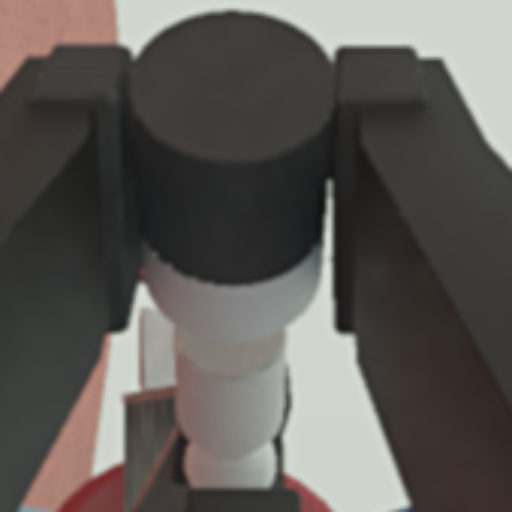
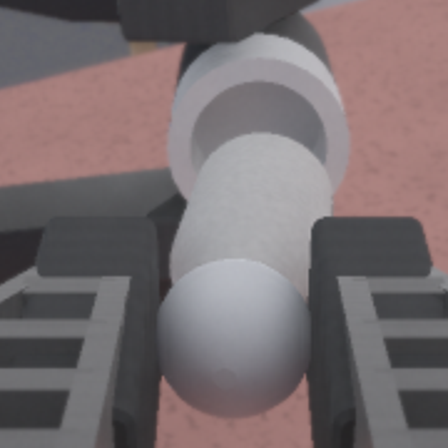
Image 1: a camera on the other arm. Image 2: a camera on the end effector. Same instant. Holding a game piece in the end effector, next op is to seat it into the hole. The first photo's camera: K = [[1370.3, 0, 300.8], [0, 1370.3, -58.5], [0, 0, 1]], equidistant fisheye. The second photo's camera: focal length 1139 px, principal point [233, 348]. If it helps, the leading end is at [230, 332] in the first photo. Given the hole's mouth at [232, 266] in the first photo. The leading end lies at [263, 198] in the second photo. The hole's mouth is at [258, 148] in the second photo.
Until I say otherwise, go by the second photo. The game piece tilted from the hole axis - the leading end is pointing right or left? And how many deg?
Right, 6 degrees
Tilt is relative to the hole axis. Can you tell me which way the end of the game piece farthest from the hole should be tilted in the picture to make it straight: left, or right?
Right
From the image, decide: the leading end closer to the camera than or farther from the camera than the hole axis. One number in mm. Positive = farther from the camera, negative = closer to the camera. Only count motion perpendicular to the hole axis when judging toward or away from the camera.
0.3
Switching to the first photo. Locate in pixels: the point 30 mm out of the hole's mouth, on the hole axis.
[232, 397]
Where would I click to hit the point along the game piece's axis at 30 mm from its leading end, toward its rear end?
[230, 464]
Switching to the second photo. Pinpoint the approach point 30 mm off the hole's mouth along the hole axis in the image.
[265, 260]
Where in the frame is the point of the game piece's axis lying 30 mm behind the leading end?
[233, 341]
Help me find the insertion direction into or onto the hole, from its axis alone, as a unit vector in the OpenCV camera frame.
[0.00, -0.48, 0.88]
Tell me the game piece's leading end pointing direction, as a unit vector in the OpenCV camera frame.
[0.10, -0.48, 0.87]
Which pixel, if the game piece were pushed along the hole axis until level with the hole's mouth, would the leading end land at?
[260, 151]
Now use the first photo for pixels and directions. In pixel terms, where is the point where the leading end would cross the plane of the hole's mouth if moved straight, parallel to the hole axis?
[230, 264]
